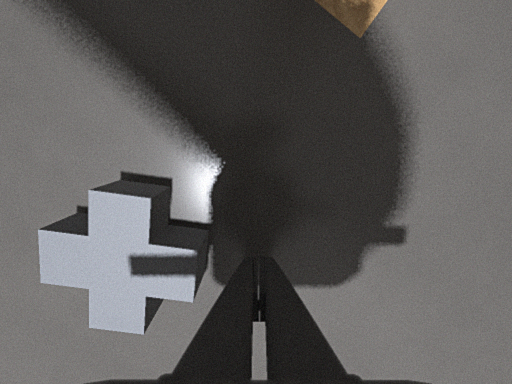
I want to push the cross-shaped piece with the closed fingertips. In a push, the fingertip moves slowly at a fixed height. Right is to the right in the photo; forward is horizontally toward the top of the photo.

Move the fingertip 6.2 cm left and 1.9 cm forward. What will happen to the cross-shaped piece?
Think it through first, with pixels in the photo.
The push goes from (258, 268) to (137, 234).
In the photo, it goes mostly left.
The center of mass is at (131, 254).
The push's line passes above the center of mass.
Pushing left, above the center of mass, turns it counterclockwise.
Answer: It slides, and turns counterclockwise by about 20° (seen from above).

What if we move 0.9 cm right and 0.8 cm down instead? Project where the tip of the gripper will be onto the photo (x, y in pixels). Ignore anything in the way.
(274, 261)
